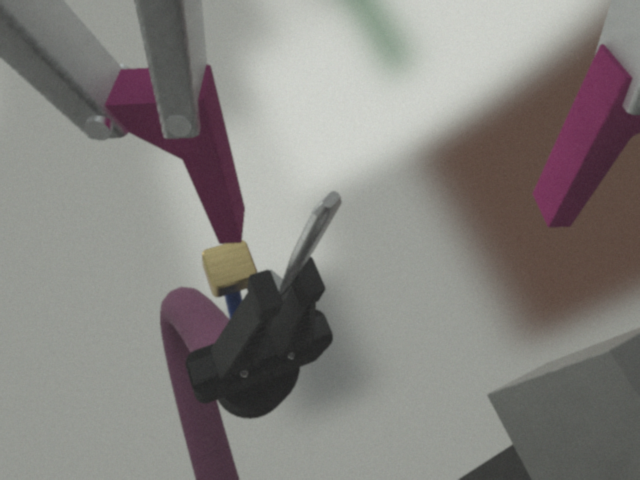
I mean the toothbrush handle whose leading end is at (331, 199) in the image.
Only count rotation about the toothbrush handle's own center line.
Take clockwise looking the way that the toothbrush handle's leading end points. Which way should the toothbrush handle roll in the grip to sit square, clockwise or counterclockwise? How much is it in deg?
Counterclockwise, 30°
